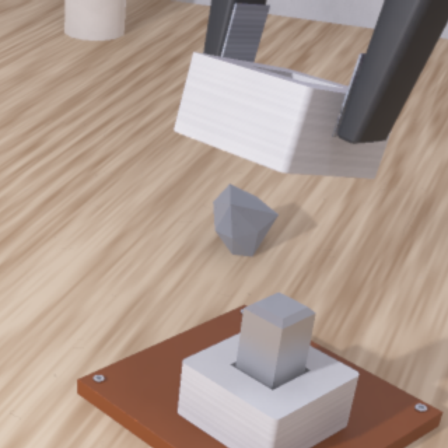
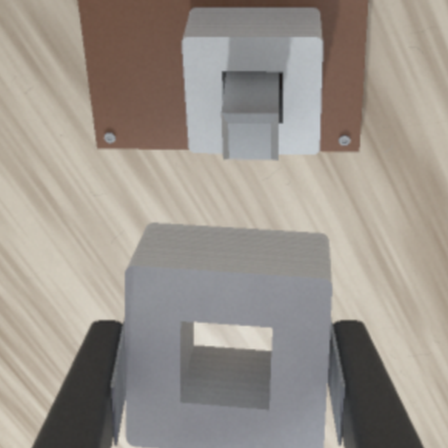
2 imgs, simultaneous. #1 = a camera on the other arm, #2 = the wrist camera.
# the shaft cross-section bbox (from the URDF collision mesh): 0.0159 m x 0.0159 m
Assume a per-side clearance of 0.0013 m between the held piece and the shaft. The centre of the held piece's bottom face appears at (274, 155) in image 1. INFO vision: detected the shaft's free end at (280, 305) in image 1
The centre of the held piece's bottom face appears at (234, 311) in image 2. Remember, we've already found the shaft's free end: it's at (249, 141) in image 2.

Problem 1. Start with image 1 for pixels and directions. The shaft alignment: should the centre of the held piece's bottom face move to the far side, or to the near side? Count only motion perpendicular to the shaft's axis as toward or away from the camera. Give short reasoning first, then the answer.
Image 1: leading end at (274, 155), shaft at (280, 305)
Image 2: leading end at (234, 311), shaft at (249, 141)
Let g be the gap along the axis, d the offset away from image 1's camera, and s the offset to the right in image 1
s ≈ -8.6 mm
In image 1 it looks 40.3 mm out along the axis: 0.87 g + 0.49 d + 0.01 s = 40.3
In image 2 it looks 38.8 mm out along the axis: 0.56 g - 0.62 d - 0.55 s = 38.8
Solving: g = 51.3 mm, d = -8.6 mm
So: Far side
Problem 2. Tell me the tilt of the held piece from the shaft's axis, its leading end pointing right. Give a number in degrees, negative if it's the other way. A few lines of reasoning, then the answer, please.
Leading end at (274, 155)
20 mm back along its center line: (296, 80)
If it were straight, that would be at (284, 81)
The difference has a component of 11.1 px right
At about 3.83 px/mm, that's 11.1 / 3.83 = 2.9 mm
Its rear end leans asin(2.9 / 20) = 8° that way, so its leading end points left
So: -8
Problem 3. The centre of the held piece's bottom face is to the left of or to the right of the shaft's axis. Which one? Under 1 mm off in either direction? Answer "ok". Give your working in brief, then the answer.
Leading end at (274, 155), shaft at (280, 305)
Gap along the axis ≈ 51.0 mm
Pushed straight on, it lands at (250, 315)
Its miss has a component of 28.3 px left
Scale that way ≈ 3.28 px/mm
Offset = 28.3 / 3.28 = 8.6 mm
So: Left
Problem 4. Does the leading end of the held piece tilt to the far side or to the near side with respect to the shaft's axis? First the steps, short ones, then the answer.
If it were straight, the held piece would be seen about 69° from end-on
It's seen about 83° from end-on
Its rear end leans 83 - 69 = 14° to the far side, so its leading end points to the near side
So: Near side
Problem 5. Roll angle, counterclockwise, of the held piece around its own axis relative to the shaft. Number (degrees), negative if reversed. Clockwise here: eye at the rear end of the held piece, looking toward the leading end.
-2
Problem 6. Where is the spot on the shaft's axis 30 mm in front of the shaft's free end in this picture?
(295, 216)
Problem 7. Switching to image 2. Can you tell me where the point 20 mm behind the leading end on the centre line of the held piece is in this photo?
(225, 363)
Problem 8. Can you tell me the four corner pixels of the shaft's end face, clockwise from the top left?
(228, 123), (270, 123), (271, 159), (229, 158)
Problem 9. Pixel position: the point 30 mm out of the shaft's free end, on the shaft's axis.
(244, 210)
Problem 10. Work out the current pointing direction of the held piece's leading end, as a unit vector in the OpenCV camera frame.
[0.10, -0.21, 0.97]
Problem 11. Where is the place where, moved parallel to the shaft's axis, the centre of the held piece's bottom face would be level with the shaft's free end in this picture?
(244, 176)
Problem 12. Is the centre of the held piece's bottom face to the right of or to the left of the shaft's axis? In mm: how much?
Left, 0.7 mm
